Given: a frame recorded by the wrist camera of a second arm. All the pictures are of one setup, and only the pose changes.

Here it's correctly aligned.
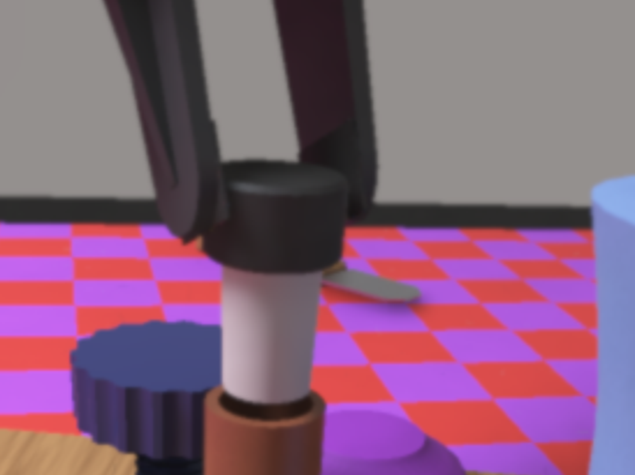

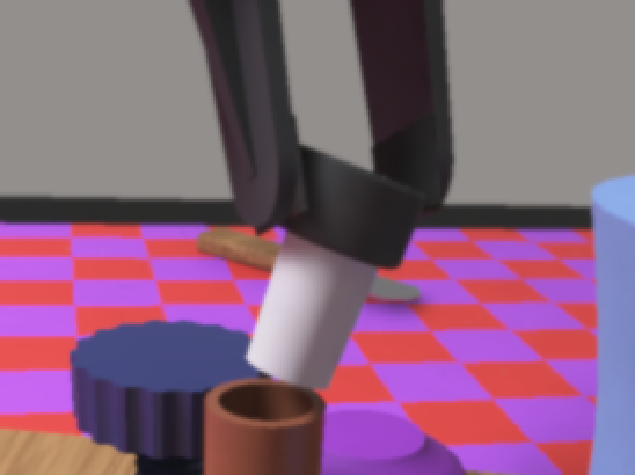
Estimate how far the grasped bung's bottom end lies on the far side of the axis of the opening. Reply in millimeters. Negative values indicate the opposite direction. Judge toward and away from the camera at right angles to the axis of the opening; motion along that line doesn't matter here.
1.1
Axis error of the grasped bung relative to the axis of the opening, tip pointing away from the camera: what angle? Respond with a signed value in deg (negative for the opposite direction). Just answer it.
-9
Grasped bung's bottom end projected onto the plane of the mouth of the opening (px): (286, 400)

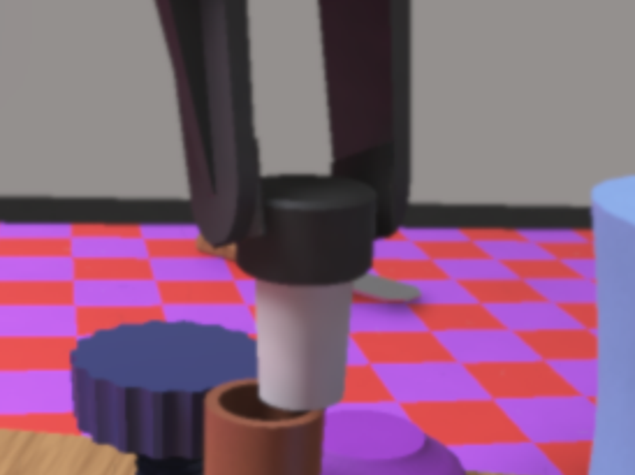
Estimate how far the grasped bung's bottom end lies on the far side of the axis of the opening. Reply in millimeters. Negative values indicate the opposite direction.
4.0
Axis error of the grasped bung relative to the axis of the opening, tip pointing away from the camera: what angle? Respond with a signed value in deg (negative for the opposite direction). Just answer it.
0
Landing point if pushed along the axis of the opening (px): (301, 395)

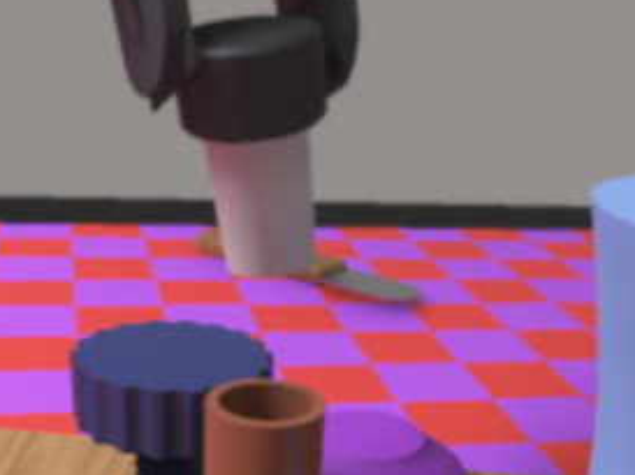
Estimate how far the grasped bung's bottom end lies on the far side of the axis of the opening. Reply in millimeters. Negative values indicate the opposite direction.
7.3
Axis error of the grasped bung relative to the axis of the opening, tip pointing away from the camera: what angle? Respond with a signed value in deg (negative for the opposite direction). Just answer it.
7
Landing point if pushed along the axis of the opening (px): (266, 387)

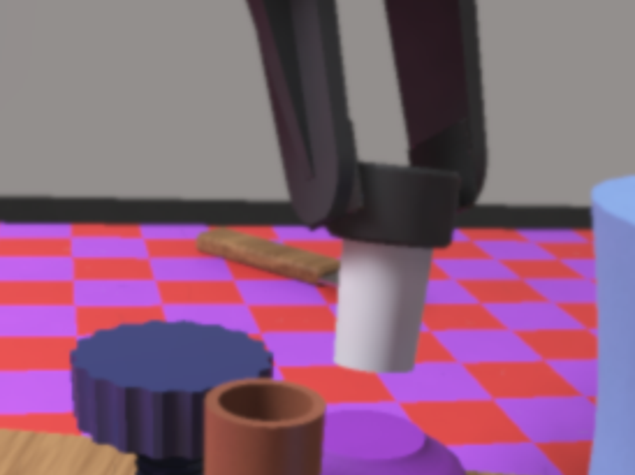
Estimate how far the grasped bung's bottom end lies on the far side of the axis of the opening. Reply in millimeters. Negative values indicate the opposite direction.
18.6
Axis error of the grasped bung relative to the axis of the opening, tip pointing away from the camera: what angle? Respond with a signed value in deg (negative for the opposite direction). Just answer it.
-11
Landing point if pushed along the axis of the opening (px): (373, 374)

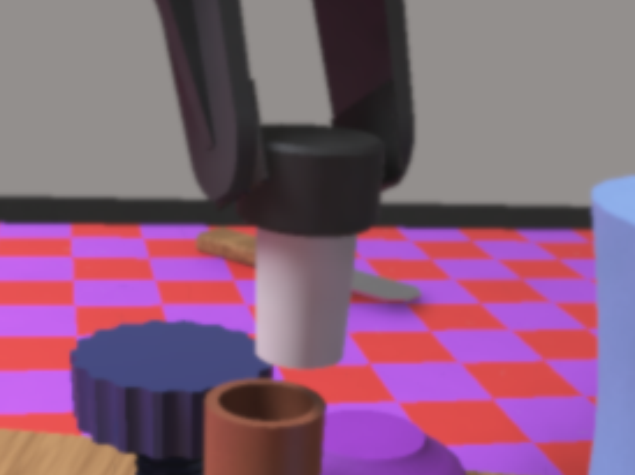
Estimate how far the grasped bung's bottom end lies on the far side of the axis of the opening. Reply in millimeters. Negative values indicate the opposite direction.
2.0
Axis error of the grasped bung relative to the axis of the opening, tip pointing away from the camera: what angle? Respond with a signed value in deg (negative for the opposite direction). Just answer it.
0
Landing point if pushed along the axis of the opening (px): (297, 399)

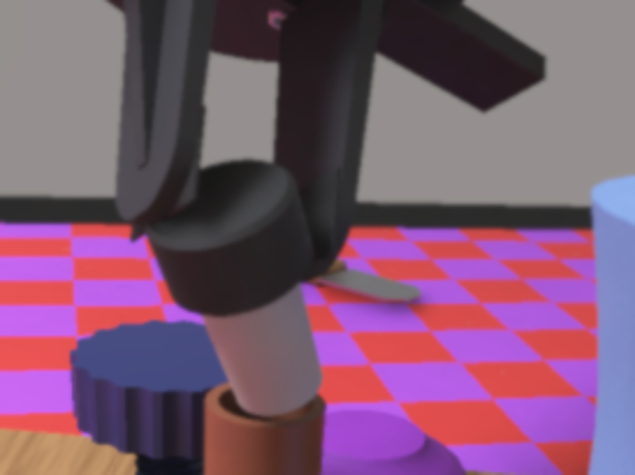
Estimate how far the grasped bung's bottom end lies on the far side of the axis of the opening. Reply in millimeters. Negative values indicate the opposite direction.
-4.0
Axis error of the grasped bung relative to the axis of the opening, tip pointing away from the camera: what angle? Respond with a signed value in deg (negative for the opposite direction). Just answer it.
17
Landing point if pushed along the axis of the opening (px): (278, 410)

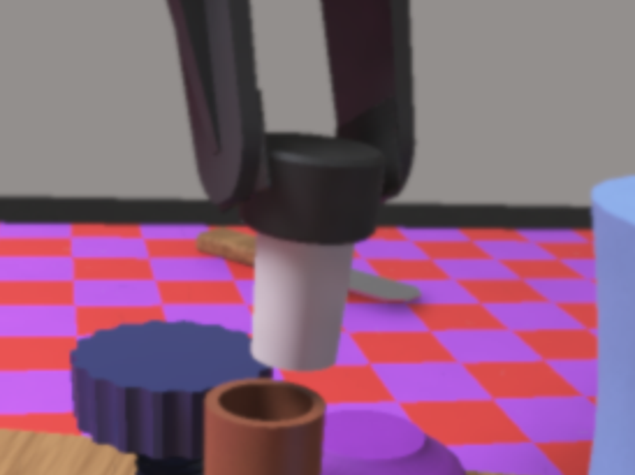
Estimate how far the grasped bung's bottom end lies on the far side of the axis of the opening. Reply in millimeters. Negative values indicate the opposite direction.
6.9
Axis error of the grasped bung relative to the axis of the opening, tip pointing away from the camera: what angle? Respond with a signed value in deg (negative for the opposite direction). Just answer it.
0
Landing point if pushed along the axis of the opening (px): (292, 389)
